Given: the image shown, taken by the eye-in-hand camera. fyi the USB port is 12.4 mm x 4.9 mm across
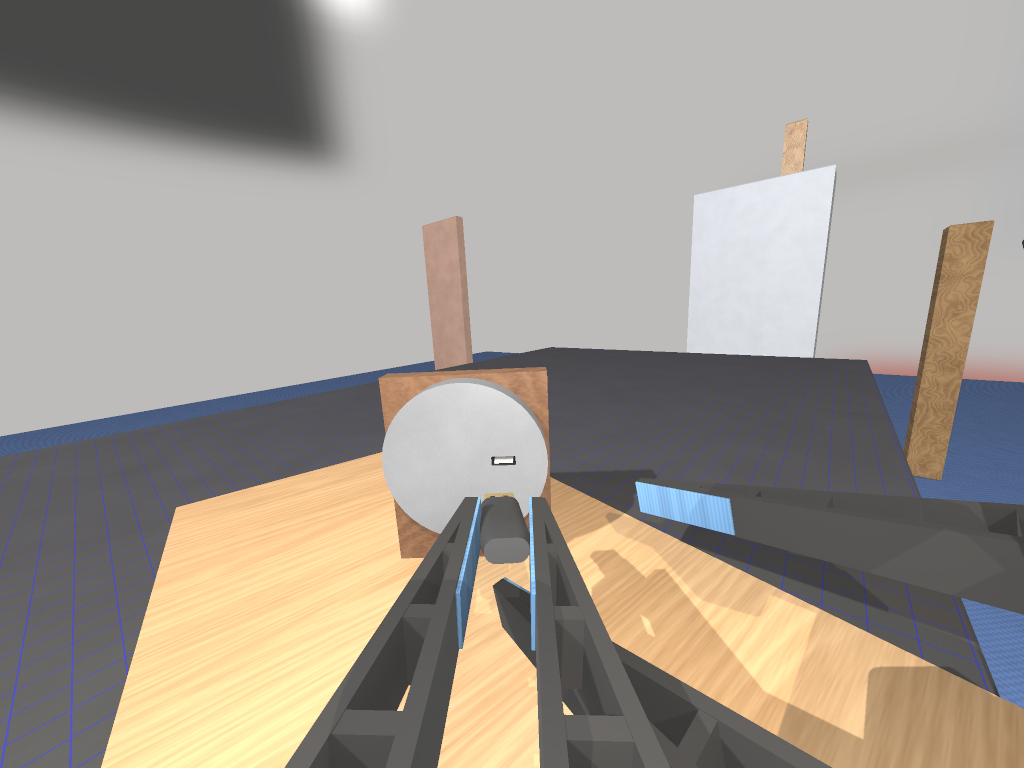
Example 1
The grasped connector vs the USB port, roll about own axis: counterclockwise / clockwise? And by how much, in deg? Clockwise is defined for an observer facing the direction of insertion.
2 degrees clockwise
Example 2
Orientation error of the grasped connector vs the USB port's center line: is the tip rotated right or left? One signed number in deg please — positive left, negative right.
4
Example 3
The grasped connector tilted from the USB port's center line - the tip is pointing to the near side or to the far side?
Far side
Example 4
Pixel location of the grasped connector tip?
x=498, y=498
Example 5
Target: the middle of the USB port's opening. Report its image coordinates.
x=503, y=460
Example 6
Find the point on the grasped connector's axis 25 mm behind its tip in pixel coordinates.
x=501, y=517
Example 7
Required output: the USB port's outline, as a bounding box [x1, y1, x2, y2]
[491, 455, 515, 465]
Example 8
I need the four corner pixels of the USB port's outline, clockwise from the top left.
x=491, y=456, x=515, y=455, x=515, y=464, x=491, y=465
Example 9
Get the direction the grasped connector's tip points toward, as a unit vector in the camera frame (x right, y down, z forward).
[-0.08, 0.04, 1.00]
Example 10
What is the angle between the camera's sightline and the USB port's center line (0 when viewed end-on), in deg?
24
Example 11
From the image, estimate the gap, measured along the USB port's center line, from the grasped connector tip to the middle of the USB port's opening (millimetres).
38
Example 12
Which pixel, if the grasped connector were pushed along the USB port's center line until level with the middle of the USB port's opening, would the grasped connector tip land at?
x=503, y=460
